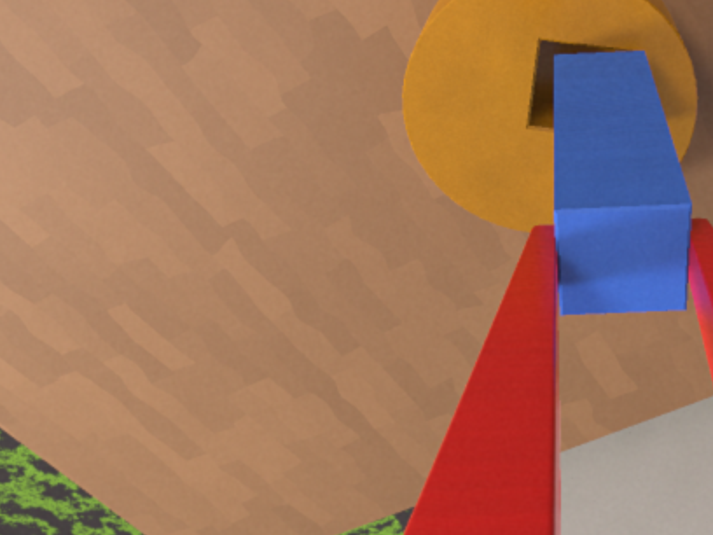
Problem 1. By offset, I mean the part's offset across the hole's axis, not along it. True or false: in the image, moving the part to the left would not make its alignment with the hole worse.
True
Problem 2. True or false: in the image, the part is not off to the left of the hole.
True
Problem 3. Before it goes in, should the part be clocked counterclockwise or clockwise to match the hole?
clockwise
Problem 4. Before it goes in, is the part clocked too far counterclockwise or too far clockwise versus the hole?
counterclockwise
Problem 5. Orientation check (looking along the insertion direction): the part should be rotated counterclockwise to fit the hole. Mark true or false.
False
